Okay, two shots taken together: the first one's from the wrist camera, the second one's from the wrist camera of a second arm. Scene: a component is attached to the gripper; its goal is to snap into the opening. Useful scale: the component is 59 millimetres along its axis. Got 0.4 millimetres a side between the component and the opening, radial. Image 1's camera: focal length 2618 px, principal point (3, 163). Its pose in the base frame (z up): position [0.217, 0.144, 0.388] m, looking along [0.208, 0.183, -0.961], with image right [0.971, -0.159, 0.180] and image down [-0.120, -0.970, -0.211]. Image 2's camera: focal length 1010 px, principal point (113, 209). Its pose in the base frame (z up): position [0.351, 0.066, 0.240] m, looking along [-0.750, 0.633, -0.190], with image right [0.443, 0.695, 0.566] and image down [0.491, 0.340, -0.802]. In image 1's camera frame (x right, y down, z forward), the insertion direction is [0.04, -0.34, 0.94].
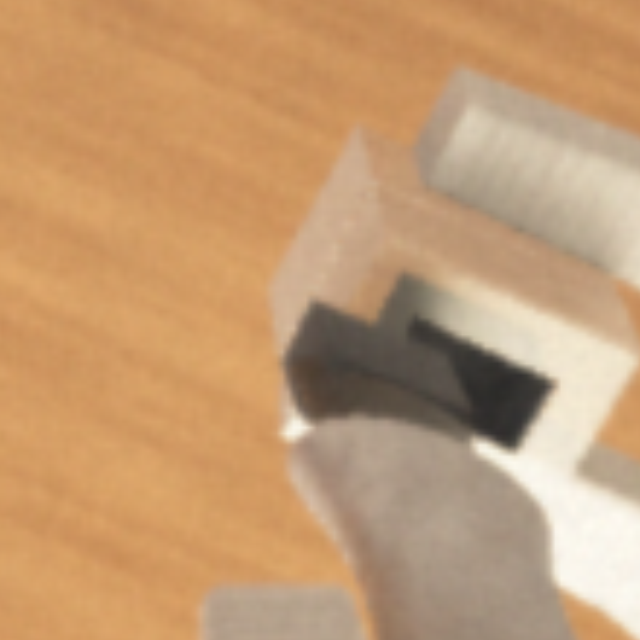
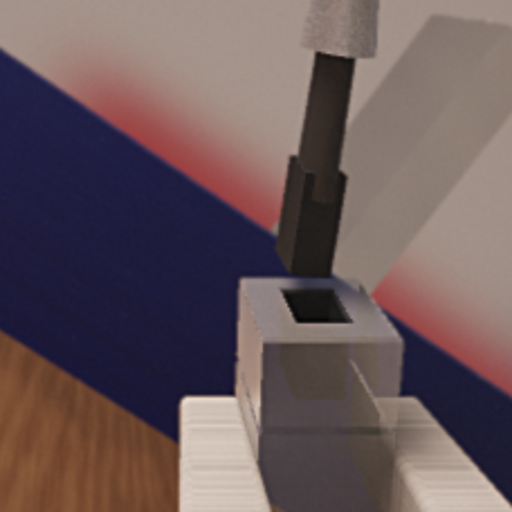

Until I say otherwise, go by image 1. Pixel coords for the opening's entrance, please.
(465, 386)
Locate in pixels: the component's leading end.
(360, 354)
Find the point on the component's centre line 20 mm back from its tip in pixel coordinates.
(406, 463)
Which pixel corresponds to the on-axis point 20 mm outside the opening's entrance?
(507, 527)
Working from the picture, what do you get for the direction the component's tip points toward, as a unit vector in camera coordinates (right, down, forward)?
[0.00, -0.25, 0.97]
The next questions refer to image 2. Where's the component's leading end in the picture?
(301, 264)
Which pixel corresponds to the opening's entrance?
(315, 305)
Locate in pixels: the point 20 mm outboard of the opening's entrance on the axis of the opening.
(324, 129)
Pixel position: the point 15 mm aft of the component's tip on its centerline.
(321, 141)
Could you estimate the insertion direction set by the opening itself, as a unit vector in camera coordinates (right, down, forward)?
[0.00, 0.97, 0.26]
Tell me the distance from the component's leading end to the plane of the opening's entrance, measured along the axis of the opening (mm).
2.2 mm
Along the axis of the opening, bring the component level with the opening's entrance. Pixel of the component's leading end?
(300, 281)
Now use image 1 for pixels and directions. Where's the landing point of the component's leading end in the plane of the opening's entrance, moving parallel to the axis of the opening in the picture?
(357, 341)
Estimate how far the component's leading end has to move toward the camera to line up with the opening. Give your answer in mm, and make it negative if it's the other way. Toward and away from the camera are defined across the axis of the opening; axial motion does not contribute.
-5.1
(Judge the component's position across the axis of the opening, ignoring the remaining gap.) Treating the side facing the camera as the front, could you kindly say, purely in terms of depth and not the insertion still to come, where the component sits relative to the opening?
In front of it
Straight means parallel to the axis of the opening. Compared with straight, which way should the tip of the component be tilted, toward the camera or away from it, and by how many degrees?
Toward the camera, 5°
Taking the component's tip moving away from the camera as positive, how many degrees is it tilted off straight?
5°
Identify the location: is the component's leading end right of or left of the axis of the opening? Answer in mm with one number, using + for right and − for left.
-6.1
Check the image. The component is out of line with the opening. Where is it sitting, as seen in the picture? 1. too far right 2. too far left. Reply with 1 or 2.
2
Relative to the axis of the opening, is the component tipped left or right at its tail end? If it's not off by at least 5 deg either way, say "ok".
ok
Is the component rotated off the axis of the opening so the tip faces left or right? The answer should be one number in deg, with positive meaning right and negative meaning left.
-4
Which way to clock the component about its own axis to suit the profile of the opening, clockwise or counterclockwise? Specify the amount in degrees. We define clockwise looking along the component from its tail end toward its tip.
Clockwise, 1 deg
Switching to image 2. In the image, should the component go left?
No
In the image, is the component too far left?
Yes
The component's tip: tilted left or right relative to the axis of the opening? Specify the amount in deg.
Left, 6 deg
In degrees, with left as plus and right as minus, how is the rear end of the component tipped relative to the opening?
-6°
